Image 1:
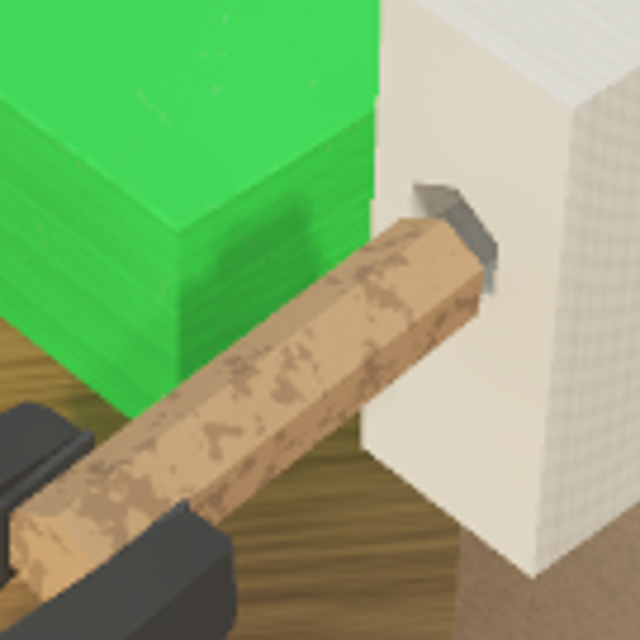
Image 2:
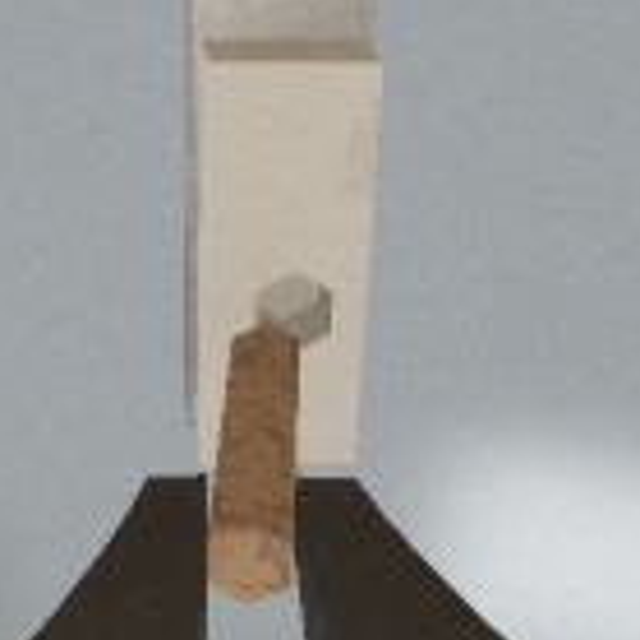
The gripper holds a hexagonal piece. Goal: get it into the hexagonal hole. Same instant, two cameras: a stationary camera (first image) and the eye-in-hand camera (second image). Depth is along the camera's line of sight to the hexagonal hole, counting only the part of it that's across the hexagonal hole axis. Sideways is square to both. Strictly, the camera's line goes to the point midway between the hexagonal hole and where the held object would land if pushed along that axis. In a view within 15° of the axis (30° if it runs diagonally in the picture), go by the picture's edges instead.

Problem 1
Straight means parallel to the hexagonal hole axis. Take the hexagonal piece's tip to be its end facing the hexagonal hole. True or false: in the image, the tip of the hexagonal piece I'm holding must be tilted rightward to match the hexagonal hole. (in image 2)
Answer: False

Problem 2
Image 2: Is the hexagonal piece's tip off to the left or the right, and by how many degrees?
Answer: The right, 8°

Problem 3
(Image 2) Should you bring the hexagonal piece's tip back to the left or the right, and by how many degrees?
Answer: The left, 8°

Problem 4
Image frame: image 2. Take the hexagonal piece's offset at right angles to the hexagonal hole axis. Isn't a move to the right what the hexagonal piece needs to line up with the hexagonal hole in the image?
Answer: Yes

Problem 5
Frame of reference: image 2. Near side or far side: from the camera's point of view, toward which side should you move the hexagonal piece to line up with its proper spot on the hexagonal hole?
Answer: Near side

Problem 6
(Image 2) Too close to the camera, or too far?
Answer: Too far.
